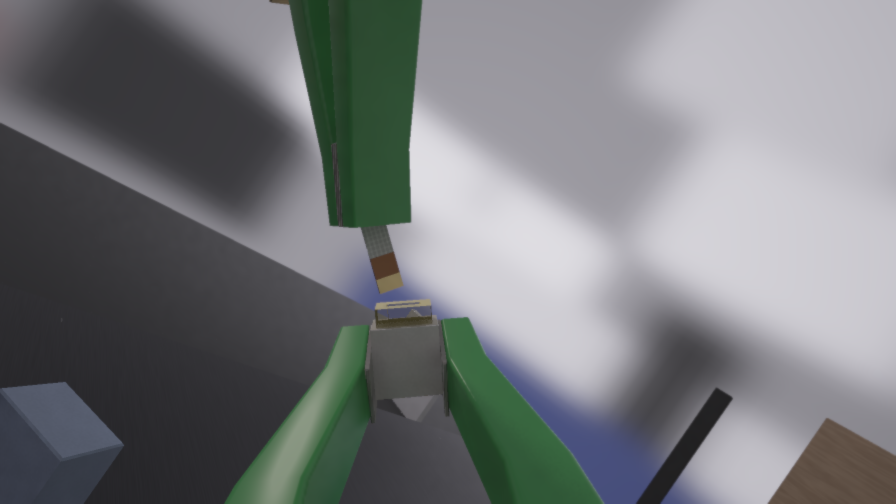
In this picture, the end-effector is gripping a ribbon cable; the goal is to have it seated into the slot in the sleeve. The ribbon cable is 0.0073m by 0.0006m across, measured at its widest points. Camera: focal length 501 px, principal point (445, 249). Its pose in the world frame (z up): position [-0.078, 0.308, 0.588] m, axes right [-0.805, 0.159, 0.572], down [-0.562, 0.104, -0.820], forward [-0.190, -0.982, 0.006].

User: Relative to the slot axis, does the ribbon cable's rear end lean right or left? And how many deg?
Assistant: left, 11°
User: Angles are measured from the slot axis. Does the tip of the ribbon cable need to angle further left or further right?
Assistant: Further left
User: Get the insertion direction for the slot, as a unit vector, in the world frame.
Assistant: [-0.63, 0.00, -0.78]
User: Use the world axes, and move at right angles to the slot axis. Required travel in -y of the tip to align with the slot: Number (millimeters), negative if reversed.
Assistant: -4.5
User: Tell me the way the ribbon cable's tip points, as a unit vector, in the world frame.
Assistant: [-0.77, 0.03, -0.64]
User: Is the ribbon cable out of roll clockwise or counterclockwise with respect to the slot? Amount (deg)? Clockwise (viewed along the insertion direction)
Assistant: counterclockwise, 26°
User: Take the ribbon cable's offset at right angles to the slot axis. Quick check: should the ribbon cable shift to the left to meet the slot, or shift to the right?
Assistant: It should shift to the right.
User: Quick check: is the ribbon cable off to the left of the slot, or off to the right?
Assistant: It's off to the left.
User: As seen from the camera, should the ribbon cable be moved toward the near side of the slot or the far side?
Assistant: near
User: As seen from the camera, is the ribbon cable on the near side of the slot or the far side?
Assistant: far
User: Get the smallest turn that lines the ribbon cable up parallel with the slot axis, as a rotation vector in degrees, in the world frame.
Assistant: [-1, -11, 1]
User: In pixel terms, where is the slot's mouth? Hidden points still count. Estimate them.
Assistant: (403, 304)
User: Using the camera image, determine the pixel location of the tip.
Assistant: (391, 289)
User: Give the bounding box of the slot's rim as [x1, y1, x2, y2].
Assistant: [387, 302, 419, 306]
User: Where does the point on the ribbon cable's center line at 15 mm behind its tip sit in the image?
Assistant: (376, 237)
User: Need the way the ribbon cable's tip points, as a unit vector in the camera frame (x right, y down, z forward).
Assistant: [0.26, 0.96, 0.11]
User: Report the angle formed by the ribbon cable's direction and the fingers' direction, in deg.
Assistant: 11°
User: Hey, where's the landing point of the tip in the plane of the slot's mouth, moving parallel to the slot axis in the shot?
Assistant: (392, 301)
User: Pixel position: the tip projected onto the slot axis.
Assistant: (402, 292)
